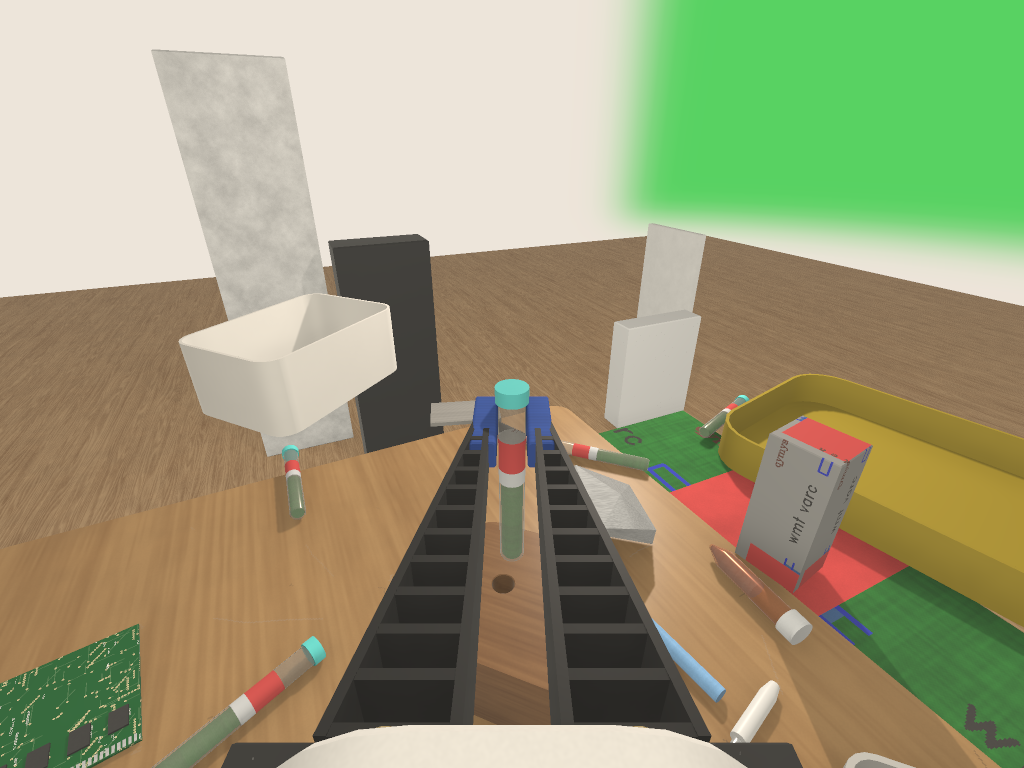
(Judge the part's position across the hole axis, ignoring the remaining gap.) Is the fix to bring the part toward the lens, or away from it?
Away from the lens, 12.9 mm.

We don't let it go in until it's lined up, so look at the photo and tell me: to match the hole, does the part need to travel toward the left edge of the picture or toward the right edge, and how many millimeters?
Toward the left edge, 4.2 mm

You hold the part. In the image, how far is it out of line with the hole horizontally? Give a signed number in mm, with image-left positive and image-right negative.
-4.2 mm
